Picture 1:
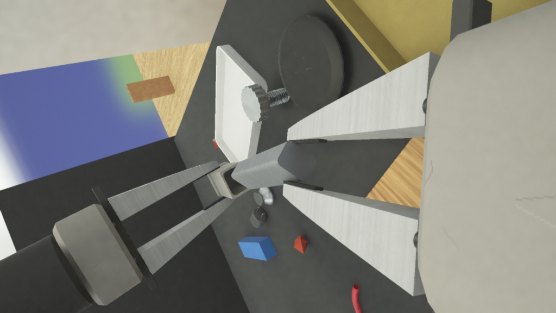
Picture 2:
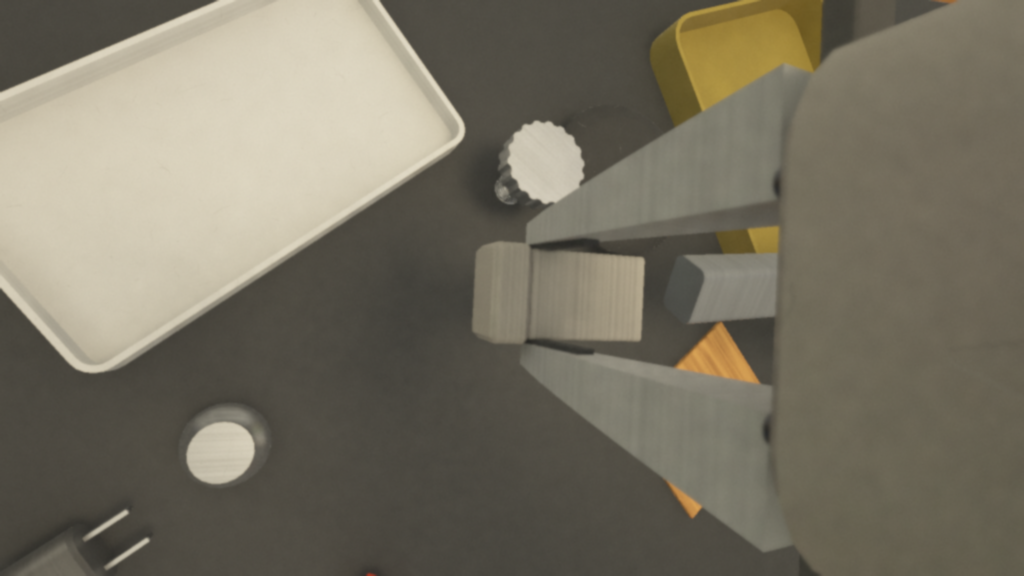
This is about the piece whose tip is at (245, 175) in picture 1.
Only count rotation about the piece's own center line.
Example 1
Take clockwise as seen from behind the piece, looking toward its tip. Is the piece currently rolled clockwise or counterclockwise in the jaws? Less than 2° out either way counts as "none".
clockwise
